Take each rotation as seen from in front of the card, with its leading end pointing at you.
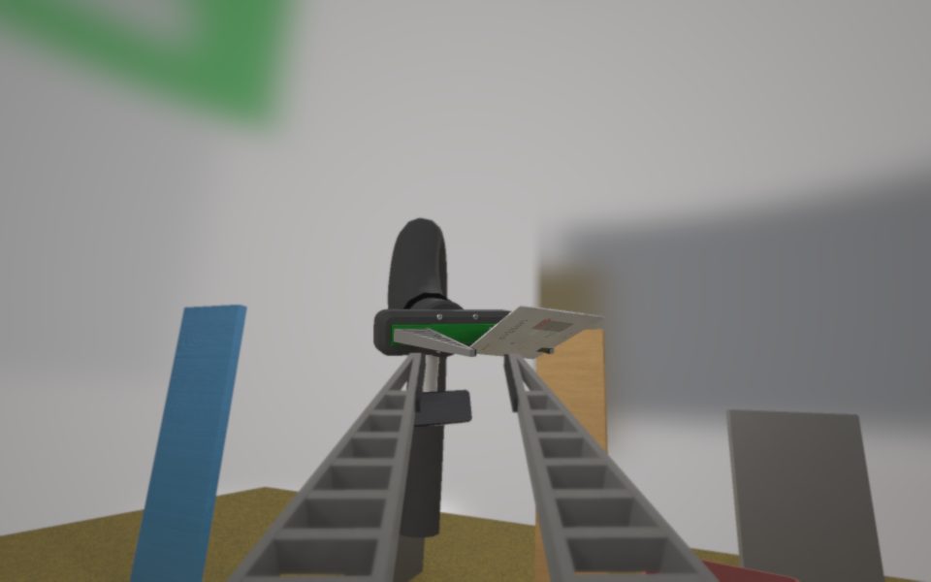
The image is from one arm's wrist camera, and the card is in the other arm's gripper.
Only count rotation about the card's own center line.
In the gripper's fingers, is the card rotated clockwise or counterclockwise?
clockwise
